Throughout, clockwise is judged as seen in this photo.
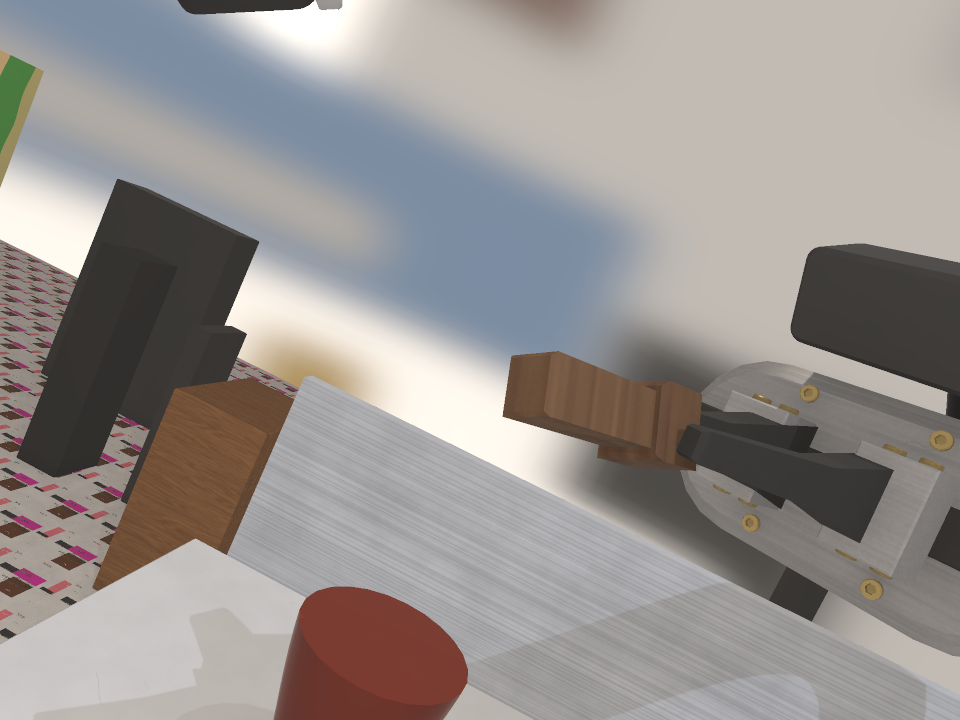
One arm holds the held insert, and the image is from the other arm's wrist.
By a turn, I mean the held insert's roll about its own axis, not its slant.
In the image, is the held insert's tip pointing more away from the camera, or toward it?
Toward

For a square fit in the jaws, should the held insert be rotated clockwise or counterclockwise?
Clockwise
